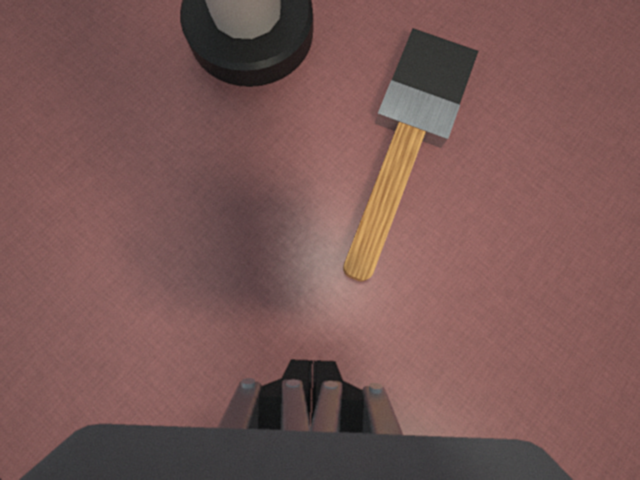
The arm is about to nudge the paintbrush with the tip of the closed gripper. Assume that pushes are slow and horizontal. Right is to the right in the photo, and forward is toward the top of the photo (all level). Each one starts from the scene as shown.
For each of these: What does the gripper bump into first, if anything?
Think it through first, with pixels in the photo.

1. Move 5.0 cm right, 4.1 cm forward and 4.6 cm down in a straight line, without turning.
Path of the gripper's tip: (312, 380) to (400, 287)
Height above the table: 6.4 cm to 1.8 cm
Nothing is in the way.
Answer: Nothing

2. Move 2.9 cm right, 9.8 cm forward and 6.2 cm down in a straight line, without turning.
Path of the gripper's tip: (312, 380) to (359, 200)
Height above the table: 6.4 cm to 0.2 cm
After 9.6 cm, a finger hits the paintbrush at (366, 240).
Answer: The paintbrush

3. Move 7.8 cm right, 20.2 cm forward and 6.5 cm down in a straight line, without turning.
Path of the gripper's tip: (312, 380) to (423, 63)
Height above the table: 6.4 cm to -0.1 cm
After 17.1 cm, a finger hits the paintbrush at (418, 128).
Answer: The paintbrush
